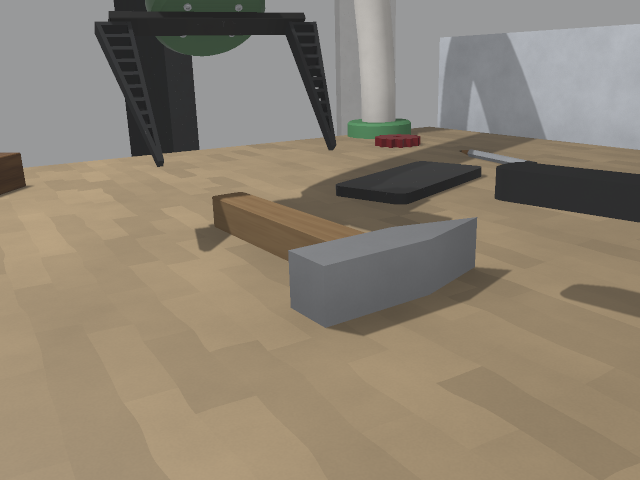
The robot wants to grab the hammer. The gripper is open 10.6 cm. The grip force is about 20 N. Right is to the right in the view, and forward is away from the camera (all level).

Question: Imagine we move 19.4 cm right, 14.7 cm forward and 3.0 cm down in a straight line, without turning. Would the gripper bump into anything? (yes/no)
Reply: no
